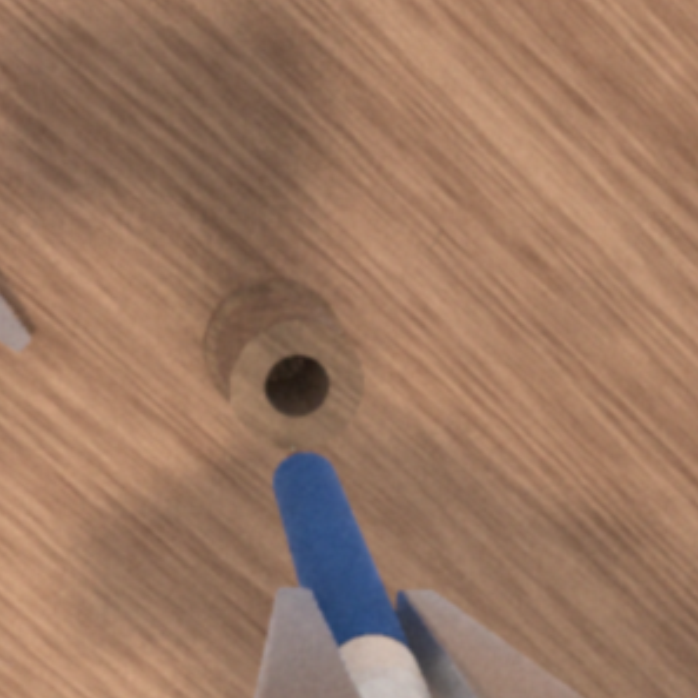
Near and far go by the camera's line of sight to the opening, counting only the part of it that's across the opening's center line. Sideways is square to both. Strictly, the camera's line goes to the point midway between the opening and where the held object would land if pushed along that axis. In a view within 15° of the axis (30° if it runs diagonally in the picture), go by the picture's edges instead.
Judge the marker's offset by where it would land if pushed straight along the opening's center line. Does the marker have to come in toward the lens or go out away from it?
in
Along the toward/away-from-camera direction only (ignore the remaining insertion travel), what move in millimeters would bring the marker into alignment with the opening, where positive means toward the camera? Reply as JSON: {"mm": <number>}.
{"mm": 10.8}
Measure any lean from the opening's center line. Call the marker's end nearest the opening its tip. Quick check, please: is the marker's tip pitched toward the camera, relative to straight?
No
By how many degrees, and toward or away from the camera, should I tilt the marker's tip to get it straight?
2 degrees, toward the camera.
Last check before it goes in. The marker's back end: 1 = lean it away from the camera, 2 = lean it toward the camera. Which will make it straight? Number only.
1
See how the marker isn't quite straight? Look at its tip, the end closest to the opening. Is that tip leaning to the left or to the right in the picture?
Right
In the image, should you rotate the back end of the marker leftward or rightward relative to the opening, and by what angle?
Rightward, 3°
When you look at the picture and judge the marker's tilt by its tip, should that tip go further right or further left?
The tip should go further left.
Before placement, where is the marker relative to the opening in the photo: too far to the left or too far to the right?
It's too far to the left.
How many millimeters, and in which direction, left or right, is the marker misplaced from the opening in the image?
6.4 mm, left
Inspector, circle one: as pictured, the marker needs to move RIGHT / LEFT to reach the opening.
Right
